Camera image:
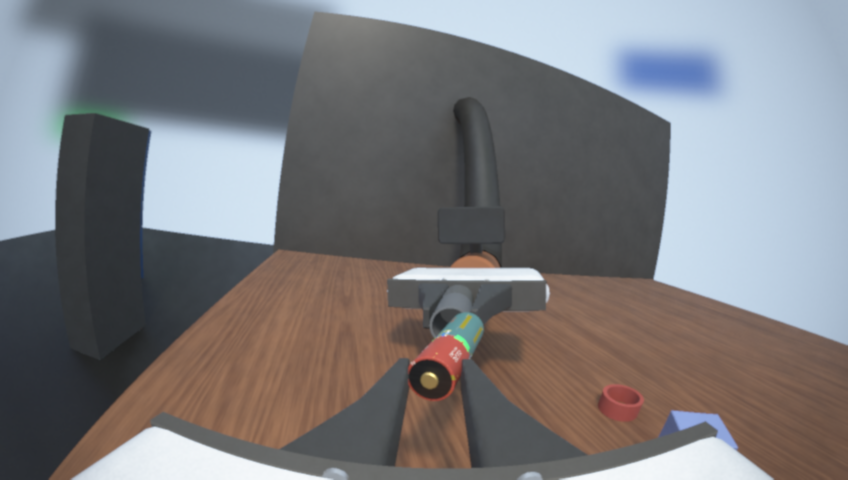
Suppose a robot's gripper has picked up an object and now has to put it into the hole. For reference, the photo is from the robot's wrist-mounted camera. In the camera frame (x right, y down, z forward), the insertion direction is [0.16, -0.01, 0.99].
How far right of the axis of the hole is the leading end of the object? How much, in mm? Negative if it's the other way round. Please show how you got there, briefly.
Tip at (467, 328), hole at (450, 326)
Gap along the axis ≈ 2.3 mm
Pushed straight in, it lands at (467, 327)
Its miss has a component of 16.7 px right
Scale that way ≈ 1.82 px/mm
Offset = 16.7 / 1.82 = 9.2 mm
Answer: 9.2
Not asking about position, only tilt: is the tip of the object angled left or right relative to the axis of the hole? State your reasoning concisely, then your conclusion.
Tip at (467, 328)
50 mm back along its center line: (441, 364)
If it were straight, that would be at (461, 365)
The difference has a component of 19.9 px left
At about 2.51 px/mm, that's 19.9 / 2.51 = 7.9 mm
Its tail end leans asin(7.9 / 50) = 9° that way, so its tip points right
Answer: right
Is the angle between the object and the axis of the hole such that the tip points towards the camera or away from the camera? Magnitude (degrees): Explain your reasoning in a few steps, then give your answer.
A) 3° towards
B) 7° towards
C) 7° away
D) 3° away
If it were straight, the object would be seen about 18° from end-on
It's seen about 21° from end-on
Its tail end leans 21 - 18 = 3° away from the camera, so its tip points towards the camera
Answer: A
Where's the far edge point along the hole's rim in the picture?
(446, 342)
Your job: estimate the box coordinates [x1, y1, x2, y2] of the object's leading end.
[450, 312, 483, 344]
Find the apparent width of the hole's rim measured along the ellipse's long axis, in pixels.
37
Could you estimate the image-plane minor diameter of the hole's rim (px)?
35
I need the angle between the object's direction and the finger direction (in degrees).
17
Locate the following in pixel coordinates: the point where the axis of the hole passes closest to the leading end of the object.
(449, 327)
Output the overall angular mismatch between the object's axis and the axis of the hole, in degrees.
9
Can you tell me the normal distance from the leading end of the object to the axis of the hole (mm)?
9.3
